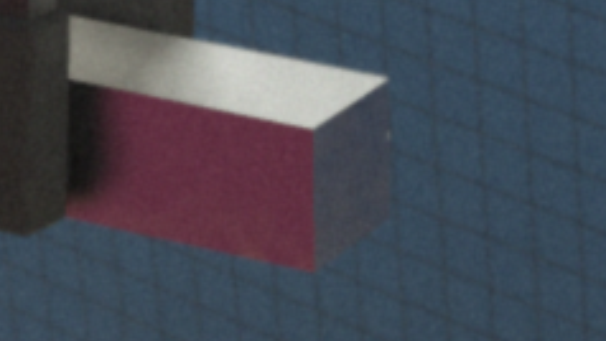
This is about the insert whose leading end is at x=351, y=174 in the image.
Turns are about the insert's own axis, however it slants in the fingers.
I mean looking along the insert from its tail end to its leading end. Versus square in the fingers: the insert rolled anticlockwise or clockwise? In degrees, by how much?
clockwise, 5 deg
